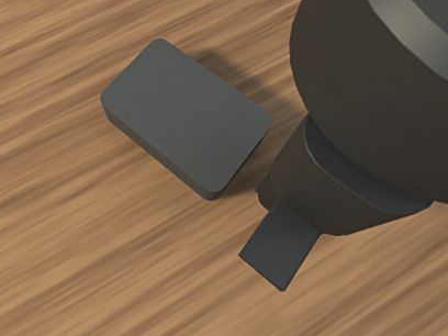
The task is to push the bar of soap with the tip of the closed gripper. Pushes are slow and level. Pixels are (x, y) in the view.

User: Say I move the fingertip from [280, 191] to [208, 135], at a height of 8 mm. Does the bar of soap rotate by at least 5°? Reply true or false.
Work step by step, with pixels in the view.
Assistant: In the view, it goes mostly left.
The center of mass is at [184, 116].
The push's line passes through the center of mass.
Pushing left, through the center of mass, slides it with almost no turn.
Answer: false
